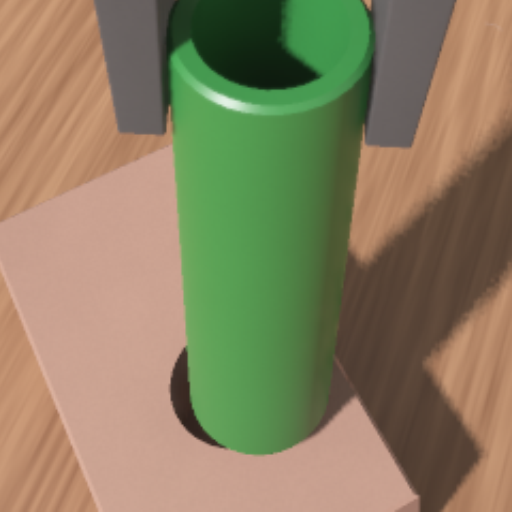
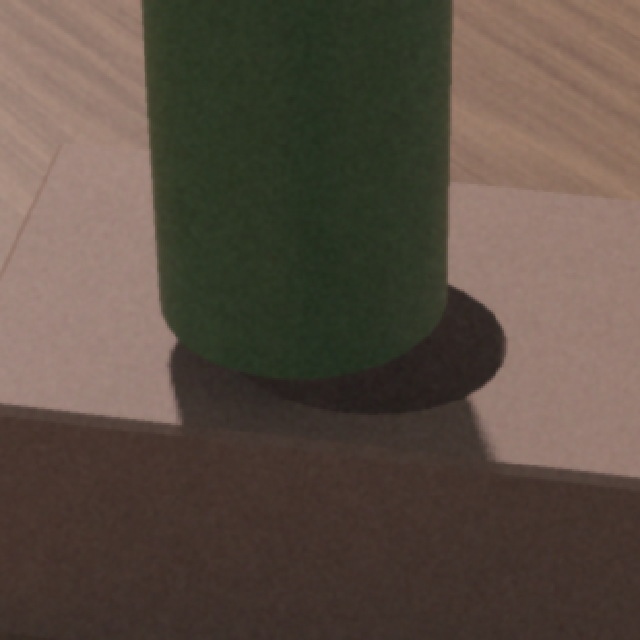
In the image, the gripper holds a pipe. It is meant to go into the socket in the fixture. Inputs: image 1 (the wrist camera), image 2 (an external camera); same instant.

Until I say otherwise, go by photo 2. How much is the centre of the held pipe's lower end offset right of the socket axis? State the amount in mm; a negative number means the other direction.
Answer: -5
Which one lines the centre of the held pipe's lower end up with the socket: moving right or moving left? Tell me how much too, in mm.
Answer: right, 5 mm
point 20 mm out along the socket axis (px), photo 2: (378, 122)
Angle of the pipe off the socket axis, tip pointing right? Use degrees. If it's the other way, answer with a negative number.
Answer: 4
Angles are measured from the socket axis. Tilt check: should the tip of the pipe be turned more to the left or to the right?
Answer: left
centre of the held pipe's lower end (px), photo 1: (260, 386)
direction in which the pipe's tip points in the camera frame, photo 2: [0.06, 0.76, 0.65]
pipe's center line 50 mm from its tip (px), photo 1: (264, 232)
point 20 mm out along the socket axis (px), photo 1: (225, 327)
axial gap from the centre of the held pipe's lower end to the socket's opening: 5 mm
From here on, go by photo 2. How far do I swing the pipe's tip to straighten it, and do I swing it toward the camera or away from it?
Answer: 5°, toward the camera
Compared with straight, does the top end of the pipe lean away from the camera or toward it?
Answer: toward
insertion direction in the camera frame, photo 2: [-0.01, 0.81, 0.59]
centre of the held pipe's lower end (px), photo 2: (303, 292)
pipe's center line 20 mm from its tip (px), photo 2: (298, 82)
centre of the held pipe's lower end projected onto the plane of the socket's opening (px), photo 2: (300, 344)
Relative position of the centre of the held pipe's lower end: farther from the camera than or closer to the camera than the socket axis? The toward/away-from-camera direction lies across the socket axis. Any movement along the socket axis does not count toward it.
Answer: closer
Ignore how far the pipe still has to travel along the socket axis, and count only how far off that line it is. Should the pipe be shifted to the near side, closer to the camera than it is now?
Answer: No
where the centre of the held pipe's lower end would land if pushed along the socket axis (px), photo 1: (262, 398)
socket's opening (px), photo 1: (238, 381)
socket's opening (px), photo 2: (362, 336)
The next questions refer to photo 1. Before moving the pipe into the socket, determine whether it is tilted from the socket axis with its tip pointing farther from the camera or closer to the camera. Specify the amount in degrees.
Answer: farther, 2 degrees
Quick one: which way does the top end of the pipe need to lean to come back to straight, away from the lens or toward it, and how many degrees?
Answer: Away from the lens, 2°
